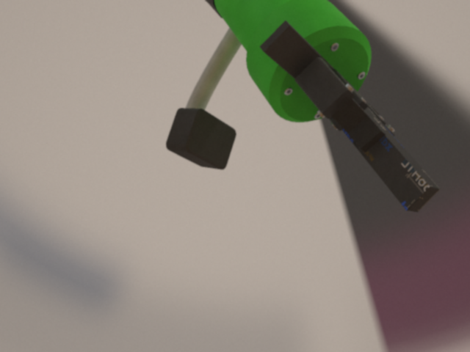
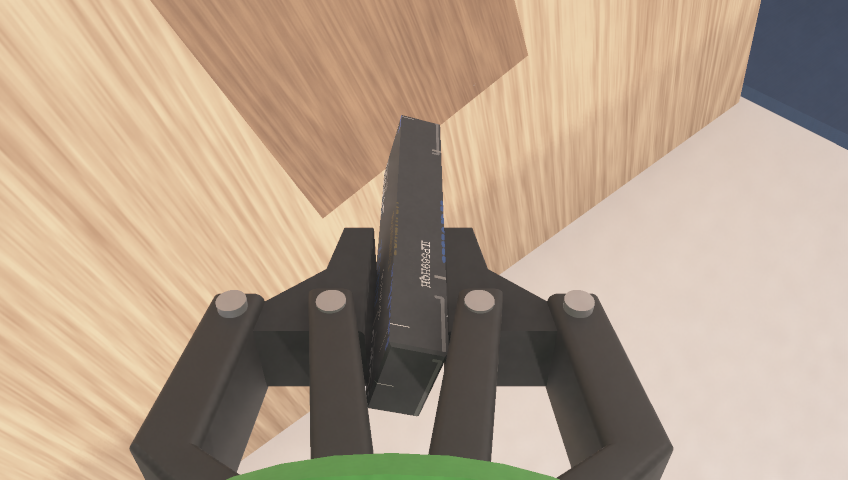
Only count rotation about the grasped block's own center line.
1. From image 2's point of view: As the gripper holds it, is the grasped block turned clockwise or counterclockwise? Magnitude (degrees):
Clockwise, 16.0 deg
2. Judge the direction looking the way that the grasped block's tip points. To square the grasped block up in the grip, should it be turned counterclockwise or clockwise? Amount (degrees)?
Counterclockwise, 16.0 deg
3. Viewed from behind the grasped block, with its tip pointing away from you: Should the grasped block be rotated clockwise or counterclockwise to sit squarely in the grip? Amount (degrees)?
Counterclockwise, 16.0 deg
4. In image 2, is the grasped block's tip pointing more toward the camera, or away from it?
Away
